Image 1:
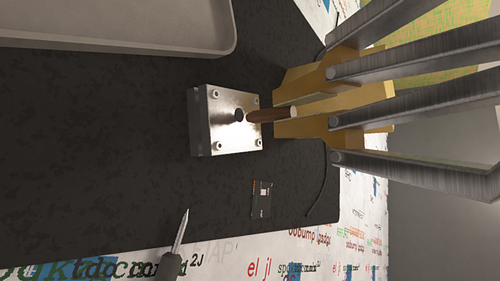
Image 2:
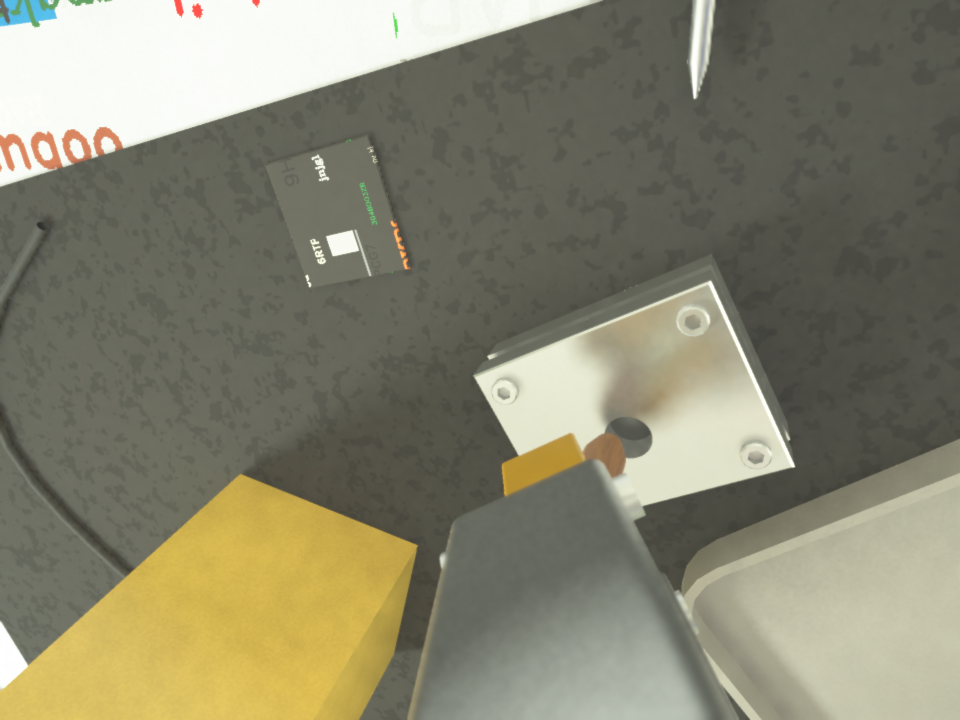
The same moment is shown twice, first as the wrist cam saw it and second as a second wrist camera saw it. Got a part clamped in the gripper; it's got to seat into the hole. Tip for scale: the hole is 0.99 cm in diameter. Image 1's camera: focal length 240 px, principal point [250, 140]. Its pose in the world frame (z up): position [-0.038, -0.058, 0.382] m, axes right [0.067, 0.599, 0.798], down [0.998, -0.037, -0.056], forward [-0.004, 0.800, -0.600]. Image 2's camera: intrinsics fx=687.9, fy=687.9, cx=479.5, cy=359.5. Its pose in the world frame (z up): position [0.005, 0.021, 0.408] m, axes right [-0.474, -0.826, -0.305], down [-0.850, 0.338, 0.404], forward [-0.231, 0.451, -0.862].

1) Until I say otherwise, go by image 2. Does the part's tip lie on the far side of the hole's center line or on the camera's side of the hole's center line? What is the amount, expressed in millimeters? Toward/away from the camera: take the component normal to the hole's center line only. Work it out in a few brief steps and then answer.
Image 2: tip at [608, 444], hole at [628, 437]
Image 1: tip at [248, 117], hole at [239, 115]
Let g be the gap along the axis, d the offset away from image 2's camera, and s the offset to the right in image 2
s ≈ -3.5 mm
In image 2 it looks 2.3 mm out along the axis: 0.51 g + 0.86 d + 0.02 s = 2.3
In image 1 it looks 5.4 mm out along the axis: 0.78 g + 0.45 d - 0.44 s = 5.4
Solving: g = 5.1 mm, d = -0.3 mm
So: 0.3 mm to the camera's side
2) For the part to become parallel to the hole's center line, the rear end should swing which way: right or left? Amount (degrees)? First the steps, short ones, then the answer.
Tip at [608, 444]
10 mm back along its center line: [599, 471]
If it were straight, that would be at [600, 472]
The difference has a component of 1.4 px left
At about 5.42 px/mm, that's 1.4 / 5.42 = 0.3 mm
Its rear end leans asin(0.3 / 10) = 2° that way, so its tip points right
So: 2 deg right
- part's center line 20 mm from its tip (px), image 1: [274, 114]
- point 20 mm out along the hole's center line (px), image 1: [264, 111]
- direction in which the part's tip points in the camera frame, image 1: [-0.81, 0.04, 0.58]
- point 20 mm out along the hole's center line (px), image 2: [615, 493]
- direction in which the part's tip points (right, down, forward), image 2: [0.33, -0.40, 0.86]
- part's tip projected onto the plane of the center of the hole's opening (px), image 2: [611, 432]
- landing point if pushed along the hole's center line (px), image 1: [241, 118]
